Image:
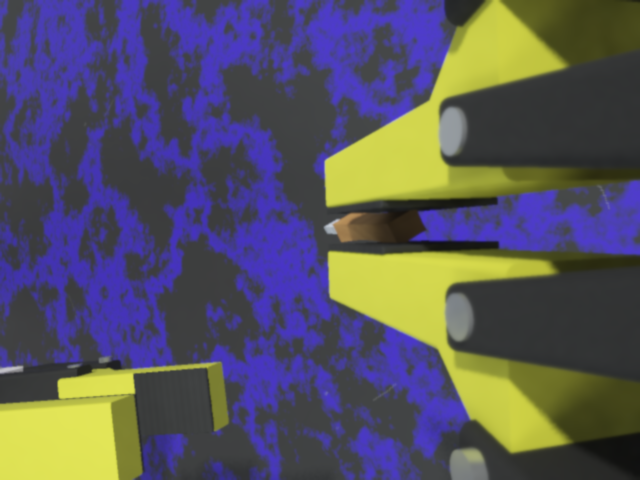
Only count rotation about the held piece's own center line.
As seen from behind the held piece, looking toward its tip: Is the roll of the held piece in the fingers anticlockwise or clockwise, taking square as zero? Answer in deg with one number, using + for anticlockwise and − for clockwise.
26.6

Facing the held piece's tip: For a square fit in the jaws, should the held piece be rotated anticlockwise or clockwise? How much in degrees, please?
26.6° anticlockwise
